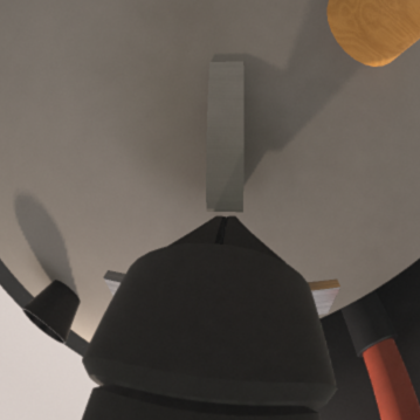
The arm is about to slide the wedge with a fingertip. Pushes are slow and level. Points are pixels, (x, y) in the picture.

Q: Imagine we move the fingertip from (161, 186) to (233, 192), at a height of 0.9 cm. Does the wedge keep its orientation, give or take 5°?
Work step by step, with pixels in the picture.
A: In the picture, it goes mostly right.
The center of mass is at (226, 149).
The push's line passes below the center of mass.
Pushing right, below the center of mass, turns it counterclockwise.
Answer: No.
